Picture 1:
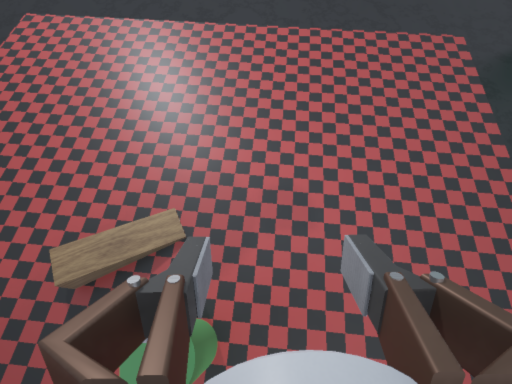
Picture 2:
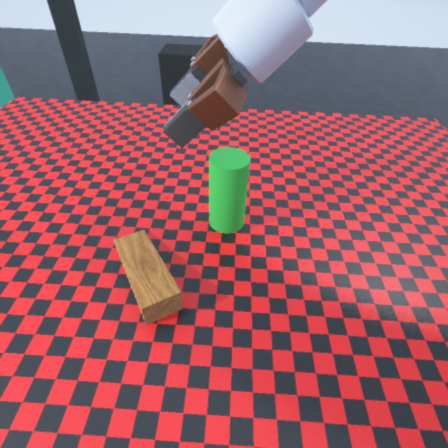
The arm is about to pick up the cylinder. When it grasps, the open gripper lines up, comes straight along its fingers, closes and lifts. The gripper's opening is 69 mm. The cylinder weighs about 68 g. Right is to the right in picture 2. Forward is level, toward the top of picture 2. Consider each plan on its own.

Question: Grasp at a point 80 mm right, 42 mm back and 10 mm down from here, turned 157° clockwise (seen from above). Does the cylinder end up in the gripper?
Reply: No

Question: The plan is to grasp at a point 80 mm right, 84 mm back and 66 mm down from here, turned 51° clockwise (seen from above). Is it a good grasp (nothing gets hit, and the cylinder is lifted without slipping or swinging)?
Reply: No.

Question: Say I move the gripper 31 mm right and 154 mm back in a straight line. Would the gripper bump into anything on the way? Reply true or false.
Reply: false

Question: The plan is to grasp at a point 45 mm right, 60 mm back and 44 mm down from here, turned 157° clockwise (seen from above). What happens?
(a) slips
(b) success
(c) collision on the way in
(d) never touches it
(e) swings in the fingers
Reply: b

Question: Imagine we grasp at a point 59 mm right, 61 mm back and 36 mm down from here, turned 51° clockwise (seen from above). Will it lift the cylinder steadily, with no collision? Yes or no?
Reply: Yes

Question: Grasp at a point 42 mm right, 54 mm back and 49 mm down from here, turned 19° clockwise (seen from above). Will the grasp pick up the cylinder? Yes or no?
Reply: Yes

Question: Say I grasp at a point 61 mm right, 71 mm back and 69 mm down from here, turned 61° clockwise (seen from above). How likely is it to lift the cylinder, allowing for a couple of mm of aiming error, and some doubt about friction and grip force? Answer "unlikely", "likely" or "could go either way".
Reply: unlikely

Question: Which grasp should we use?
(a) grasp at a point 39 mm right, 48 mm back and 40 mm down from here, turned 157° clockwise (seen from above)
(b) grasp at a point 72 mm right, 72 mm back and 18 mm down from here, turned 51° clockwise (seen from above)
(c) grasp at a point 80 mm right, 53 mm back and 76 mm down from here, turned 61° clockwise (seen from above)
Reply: (a)

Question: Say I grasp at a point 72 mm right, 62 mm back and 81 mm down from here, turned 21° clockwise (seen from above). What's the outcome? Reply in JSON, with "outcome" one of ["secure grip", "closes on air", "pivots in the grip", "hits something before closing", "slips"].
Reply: {"outcome": "hits something before closing"}

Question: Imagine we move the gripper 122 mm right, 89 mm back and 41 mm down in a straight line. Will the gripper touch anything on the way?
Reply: Yes.
